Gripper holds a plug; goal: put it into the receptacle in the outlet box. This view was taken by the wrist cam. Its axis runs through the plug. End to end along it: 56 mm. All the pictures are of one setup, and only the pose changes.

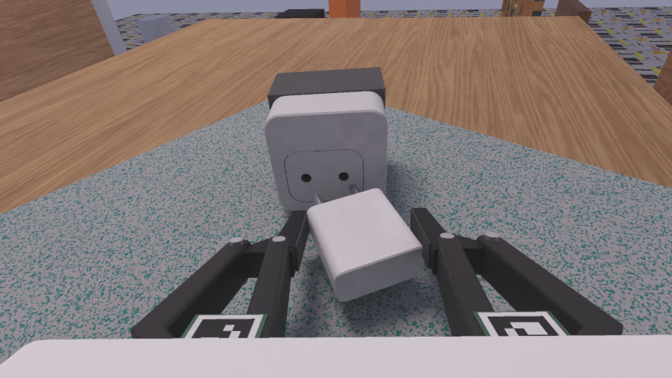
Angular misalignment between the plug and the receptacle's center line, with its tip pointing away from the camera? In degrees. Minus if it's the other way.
2

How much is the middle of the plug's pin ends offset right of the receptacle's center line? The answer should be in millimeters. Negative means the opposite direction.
5

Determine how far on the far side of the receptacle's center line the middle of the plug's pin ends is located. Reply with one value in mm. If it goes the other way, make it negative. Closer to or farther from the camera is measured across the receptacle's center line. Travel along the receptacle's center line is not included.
4

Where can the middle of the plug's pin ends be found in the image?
(334, 191)

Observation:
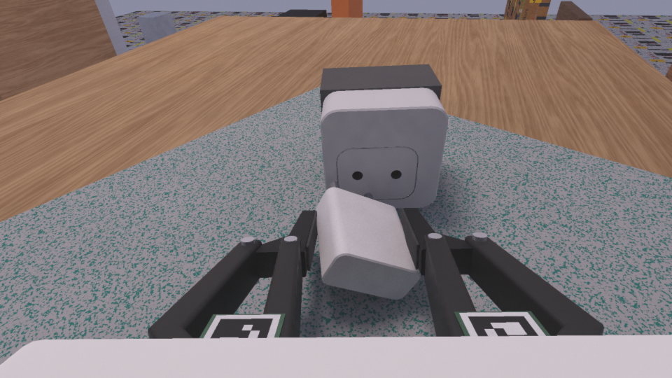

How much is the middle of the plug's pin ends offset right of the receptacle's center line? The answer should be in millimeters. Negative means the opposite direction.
-13

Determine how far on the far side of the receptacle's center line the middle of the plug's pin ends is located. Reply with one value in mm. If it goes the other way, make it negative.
6

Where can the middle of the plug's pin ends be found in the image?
(351, 190)

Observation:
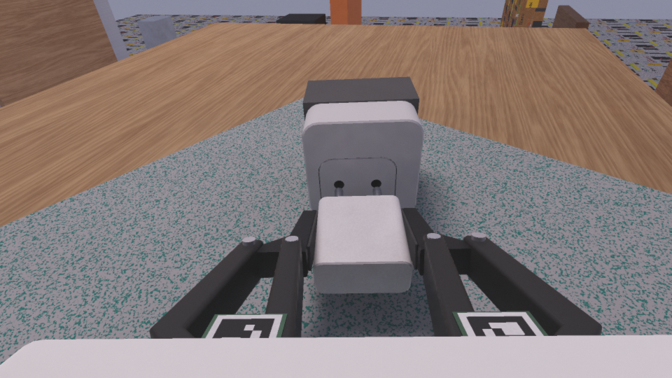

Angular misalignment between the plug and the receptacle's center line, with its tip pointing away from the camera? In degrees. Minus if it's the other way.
0

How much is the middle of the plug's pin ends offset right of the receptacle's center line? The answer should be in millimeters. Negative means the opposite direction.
0

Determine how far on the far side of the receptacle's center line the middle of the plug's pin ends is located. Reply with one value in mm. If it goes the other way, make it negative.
0

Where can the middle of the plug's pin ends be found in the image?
(357, 190)

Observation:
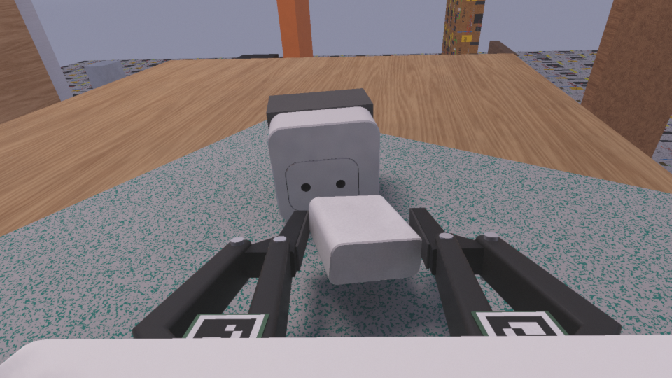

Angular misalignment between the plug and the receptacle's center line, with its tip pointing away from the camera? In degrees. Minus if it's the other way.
5

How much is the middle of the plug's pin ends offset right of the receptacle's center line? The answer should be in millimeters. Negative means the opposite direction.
6

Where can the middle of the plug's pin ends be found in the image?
(337, 198)

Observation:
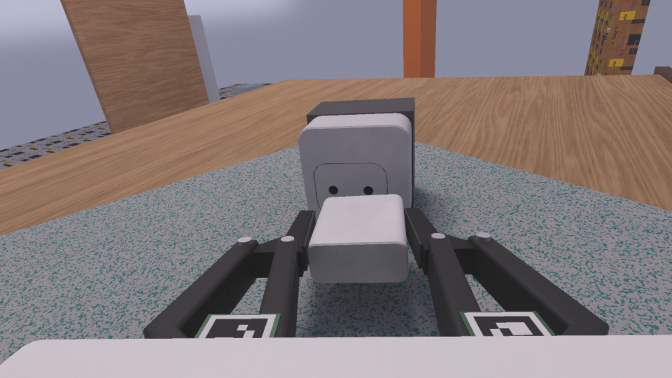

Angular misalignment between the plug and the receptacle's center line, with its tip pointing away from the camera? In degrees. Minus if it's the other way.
4

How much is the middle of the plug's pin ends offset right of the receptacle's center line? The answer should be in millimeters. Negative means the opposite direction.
9

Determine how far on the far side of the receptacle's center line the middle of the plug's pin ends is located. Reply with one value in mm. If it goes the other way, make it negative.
-3

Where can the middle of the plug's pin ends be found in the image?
(365, 197)

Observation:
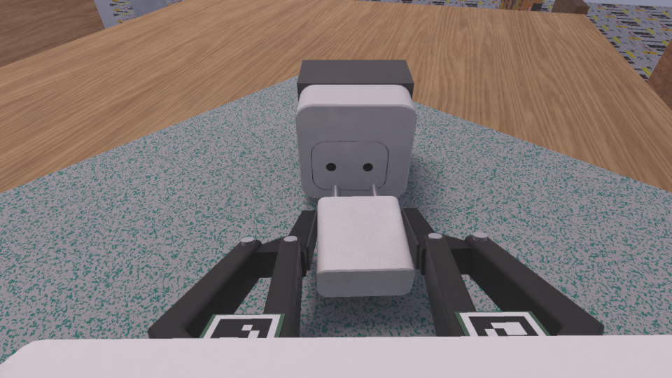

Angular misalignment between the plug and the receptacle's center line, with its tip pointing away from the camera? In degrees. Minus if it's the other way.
-2

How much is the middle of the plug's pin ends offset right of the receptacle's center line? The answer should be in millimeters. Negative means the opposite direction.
2

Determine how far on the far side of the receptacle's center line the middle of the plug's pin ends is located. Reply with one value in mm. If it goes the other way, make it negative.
4

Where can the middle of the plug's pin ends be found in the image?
(354, 187)

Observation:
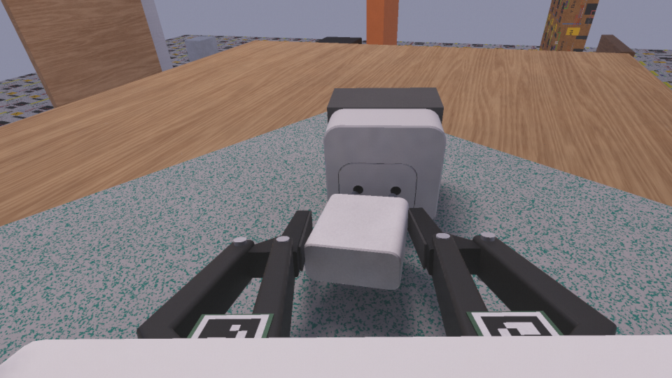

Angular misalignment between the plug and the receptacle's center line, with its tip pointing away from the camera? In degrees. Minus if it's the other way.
5

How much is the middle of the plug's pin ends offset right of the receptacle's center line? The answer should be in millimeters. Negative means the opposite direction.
-1

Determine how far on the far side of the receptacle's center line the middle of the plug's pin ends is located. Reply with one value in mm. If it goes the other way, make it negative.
1

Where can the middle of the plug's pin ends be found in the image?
(373, 195)

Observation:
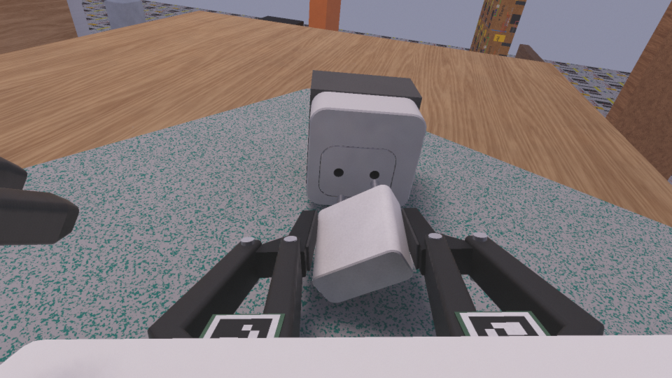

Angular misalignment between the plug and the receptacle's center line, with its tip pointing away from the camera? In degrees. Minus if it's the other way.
-1

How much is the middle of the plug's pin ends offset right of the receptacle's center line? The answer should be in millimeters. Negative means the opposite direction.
-1

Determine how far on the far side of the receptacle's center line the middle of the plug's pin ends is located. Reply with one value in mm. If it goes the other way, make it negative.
2

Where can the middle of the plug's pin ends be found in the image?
(357, 190)
